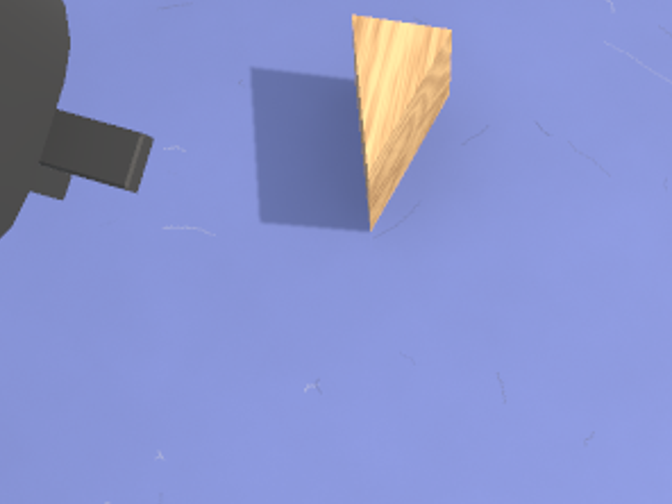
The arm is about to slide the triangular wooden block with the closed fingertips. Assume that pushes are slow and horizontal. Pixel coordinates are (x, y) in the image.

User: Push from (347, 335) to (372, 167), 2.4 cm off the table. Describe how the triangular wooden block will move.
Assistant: It slides along with almost no turn.
